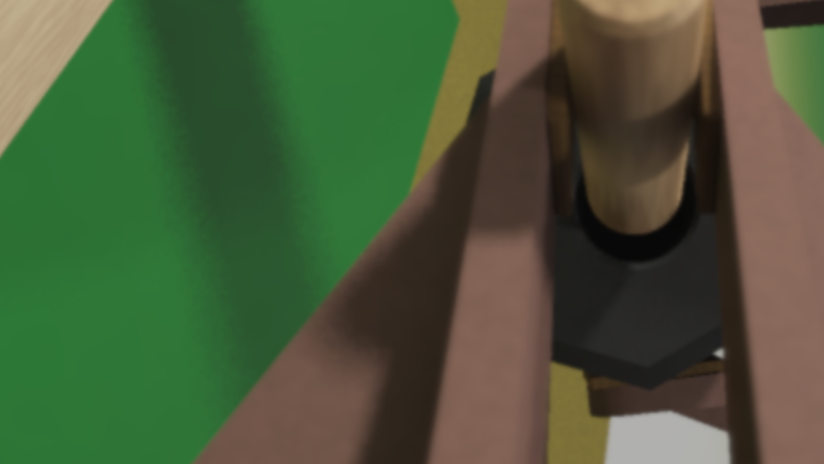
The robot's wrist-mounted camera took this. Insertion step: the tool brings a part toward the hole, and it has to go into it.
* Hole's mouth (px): (634, 201)
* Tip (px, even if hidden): (634, 189)
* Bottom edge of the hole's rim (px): (634, 264)
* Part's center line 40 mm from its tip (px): (632, 12)
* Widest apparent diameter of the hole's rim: 124 px
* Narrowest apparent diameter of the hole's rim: 121 px
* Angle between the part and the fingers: 66.9 degrees
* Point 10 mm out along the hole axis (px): (634, 197)
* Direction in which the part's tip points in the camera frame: [0.00, 0.39, 0.92]
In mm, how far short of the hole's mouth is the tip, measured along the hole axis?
Unclear when looking along the axis: probably 0 to 7 mm. A look from the side would settle it.
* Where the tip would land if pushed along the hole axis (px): (634, 189)
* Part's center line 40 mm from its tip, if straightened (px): (633, 158)
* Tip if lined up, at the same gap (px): (634, 201)
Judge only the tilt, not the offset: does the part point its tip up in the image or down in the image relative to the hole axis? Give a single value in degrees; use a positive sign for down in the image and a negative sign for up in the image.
+12.2
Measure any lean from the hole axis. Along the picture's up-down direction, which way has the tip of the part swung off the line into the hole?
Downward
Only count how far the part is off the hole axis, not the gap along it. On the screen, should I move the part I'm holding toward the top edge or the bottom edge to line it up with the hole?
bottom
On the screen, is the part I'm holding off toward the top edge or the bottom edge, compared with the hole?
top
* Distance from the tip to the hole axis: 1.1 mm
